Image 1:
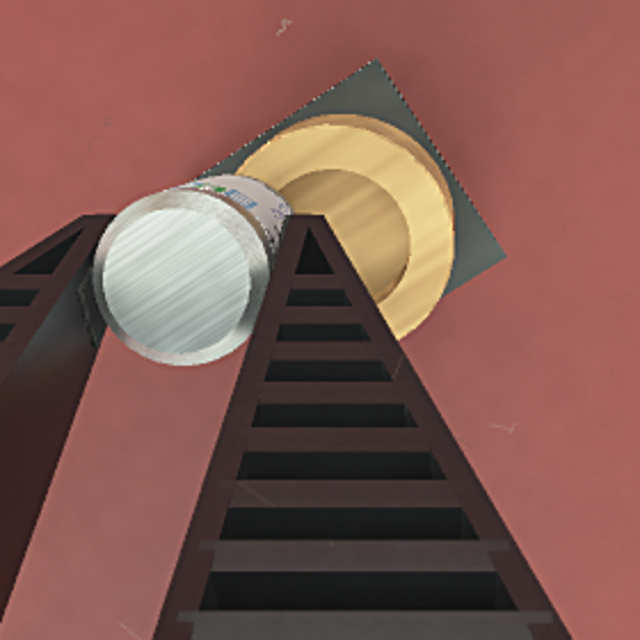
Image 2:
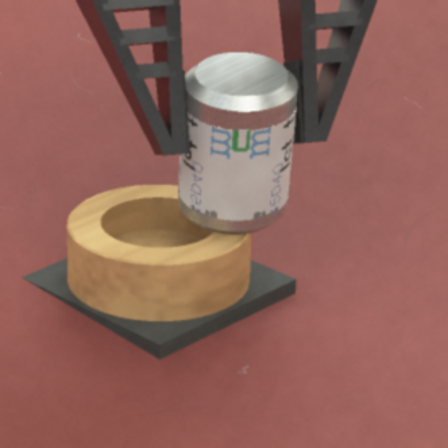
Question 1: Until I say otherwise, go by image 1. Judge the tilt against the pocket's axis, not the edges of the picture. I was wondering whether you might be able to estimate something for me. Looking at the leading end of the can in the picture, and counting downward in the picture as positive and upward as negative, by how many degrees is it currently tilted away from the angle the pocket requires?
+7°
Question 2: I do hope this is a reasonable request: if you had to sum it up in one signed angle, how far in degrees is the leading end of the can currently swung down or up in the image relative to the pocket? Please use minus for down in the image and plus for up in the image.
-7°
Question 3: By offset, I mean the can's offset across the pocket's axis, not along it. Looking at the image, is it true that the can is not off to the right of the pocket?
Yes
